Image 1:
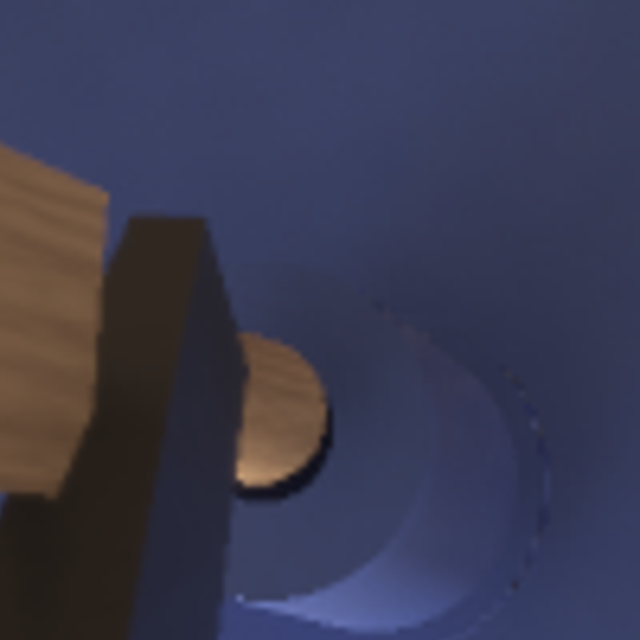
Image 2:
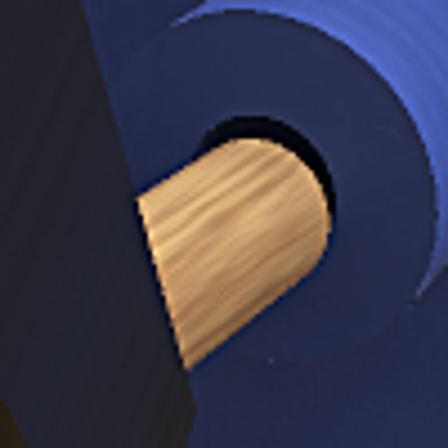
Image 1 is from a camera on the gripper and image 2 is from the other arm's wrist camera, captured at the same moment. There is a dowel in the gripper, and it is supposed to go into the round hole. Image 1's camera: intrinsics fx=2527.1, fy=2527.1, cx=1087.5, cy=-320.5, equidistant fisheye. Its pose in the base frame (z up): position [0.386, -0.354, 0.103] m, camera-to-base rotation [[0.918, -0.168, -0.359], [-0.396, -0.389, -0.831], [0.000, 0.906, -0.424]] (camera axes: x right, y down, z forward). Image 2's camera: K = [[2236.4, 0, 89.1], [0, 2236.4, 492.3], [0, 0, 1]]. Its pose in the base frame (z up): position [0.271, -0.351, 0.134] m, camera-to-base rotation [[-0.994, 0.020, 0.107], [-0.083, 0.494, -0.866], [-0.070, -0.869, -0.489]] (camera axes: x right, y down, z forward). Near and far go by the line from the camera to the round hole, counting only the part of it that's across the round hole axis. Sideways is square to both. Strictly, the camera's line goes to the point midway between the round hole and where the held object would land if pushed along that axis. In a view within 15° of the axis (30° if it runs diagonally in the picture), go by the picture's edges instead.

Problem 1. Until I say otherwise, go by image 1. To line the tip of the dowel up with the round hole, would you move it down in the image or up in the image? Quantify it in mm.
down, 1 mm
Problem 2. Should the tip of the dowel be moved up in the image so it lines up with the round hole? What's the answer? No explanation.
no
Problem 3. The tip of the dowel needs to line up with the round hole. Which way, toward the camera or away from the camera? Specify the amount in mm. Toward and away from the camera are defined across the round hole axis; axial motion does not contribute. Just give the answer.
toward, 1 mm
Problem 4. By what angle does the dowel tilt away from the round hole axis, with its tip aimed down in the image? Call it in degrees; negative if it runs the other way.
-4.5
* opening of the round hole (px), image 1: x=263, y=429
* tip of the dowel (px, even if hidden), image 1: x=260, y=412
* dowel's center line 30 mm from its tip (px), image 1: x=81, y=367
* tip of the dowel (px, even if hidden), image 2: x=260, y=211
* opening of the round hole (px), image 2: x=261, y=191
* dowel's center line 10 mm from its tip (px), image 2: x=189, y=263
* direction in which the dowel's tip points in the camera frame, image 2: [0.47, -0.39, 0.79]
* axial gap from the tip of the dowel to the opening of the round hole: 0 mm
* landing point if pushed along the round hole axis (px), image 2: x=264, y=208
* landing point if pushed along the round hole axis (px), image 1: x=262, y=413
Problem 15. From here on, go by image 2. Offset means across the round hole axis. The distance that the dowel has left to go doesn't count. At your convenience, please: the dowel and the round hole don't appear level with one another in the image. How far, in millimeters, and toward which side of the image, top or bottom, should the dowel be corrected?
Toward the top, 1 mm
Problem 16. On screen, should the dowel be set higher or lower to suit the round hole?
higher
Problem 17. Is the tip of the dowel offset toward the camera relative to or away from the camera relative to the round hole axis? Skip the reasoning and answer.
away
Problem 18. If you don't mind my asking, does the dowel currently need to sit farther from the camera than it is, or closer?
closer
